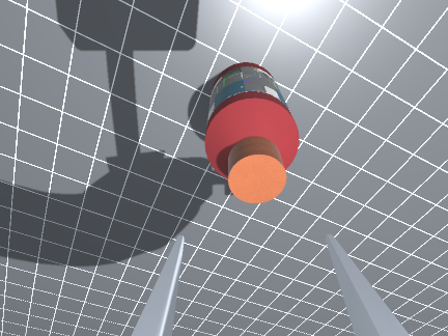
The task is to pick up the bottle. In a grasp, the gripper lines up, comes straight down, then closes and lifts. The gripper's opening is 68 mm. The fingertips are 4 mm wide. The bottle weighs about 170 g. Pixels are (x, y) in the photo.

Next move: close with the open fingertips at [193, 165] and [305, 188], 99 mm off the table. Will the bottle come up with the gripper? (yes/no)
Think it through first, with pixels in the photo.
Way in: clear.
The fingers overlap it by 27 mm from their tips.
They meet a corner or a slope.
That's too steep for friction to hold.
Answer: no
